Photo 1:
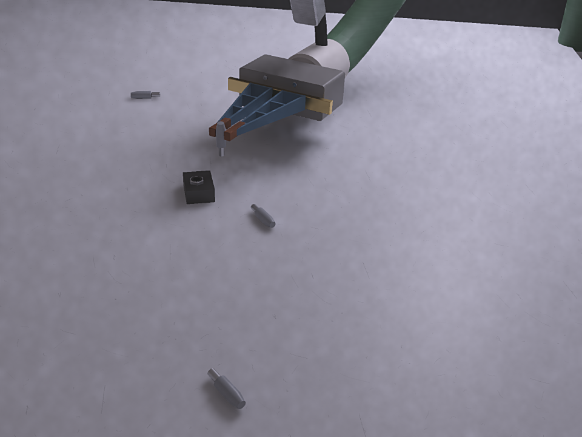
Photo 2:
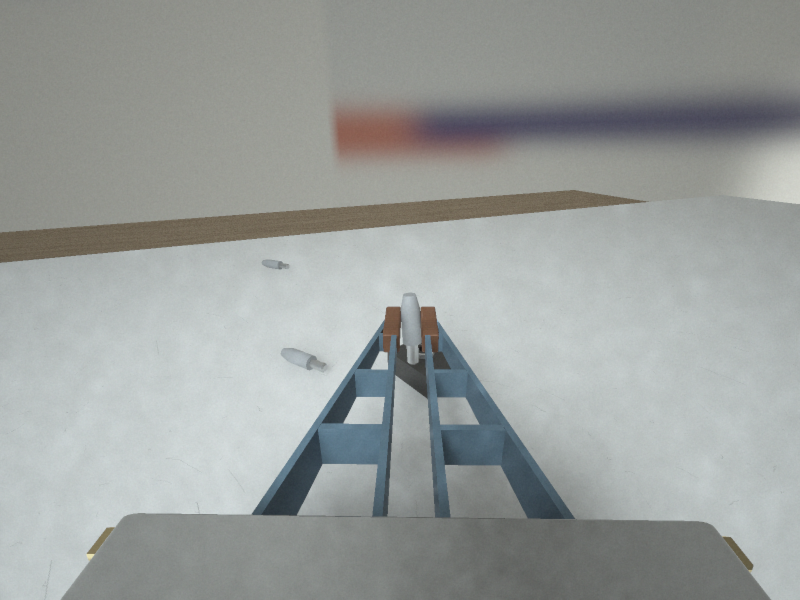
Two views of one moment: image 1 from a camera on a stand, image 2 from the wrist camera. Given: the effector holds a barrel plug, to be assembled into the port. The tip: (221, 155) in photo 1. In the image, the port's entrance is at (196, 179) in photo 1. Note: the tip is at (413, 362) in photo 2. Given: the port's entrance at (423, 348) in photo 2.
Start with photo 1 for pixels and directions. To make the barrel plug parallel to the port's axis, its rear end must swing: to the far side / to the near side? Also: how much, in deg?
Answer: 6° to the far side
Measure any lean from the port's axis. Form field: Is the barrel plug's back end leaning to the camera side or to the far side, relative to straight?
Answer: The back end leans 6° to the camera side.
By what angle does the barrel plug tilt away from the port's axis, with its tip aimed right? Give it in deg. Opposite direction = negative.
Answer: 1
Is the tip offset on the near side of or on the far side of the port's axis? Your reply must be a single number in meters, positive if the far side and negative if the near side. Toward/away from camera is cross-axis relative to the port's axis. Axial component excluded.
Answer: 0.023
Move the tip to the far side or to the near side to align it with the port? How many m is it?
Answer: 0.023 m to the near side
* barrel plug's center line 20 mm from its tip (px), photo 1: (221, 137)
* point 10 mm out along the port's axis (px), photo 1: (196, 169)
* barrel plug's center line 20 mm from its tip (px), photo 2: (411, 324)
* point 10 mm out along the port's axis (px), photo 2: (424, 333)
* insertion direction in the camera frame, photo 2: [0.01, 0.92, 0.40]
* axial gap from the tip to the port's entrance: 0.012 m
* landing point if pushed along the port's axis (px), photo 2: (413, 382)
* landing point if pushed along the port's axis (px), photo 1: (221, 166)
